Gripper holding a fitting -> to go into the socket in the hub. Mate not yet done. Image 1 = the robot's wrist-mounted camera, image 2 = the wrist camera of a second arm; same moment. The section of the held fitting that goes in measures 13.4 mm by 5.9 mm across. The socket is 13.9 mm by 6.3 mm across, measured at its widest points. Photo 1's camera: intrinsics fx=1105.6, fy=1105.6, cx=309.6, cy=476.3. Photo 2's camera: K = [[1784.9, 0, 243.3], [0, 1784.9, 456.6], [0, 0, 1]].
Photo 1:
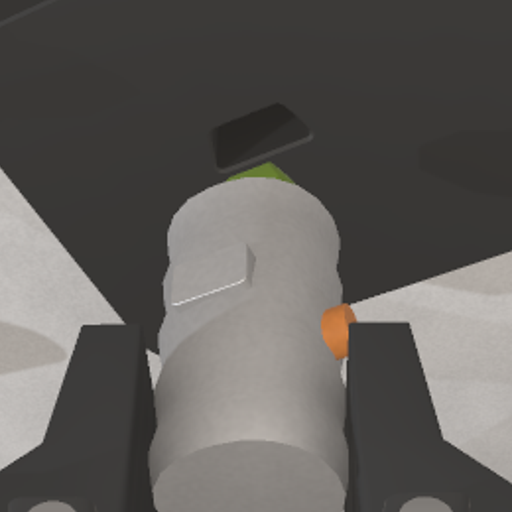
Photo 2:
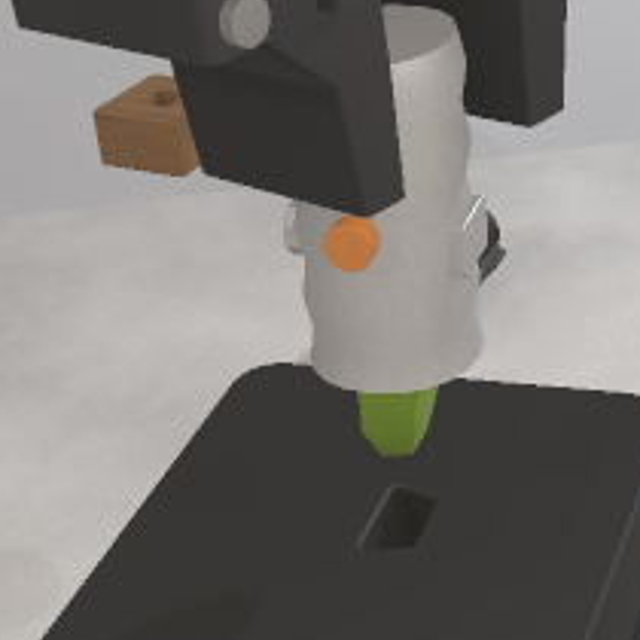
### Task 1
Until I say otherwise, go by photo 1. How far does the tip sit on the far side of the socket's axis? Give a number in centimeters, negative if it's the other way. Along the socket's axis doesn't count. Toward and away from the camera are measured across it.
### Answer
-0.23

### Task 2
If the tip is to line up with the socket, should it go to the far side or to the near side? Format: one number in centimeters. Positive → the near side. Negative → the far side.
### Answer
-0.23
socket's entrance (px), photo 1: (255, 136)
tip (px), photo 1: (255, 181)
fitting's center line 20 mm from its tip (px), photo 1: (253, 292)
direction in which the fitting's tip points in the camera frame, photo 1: [-0.02, -0.79, 0.61]
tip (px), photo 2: (406, 438)
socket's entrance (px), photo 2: (400, 517)
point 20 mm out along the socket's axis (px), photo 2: (386, 376)
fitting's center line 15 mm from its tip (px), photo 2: (395, 326)
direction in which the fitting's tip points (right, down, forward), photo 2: [0.13, 0.84, 0.53]
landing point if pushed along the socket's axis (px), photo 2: (414, 524)
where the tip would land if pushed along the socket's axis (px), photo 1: (256, 121)

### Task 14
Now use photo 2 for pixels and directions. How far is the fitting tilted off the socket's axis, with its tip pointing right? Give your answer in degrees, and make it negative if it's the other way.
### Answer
0
